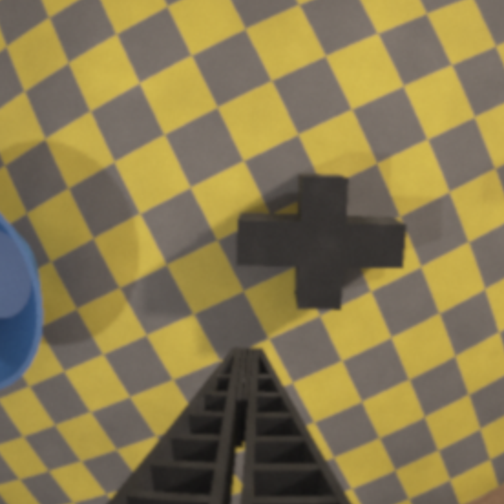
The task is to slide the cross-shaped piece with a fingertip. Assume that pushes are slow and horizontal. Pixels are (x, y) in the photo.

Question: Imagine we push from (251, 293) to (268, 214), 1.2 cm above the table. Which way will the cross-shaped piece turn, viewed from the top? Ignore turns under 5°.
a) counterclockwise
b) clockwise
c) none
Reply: b
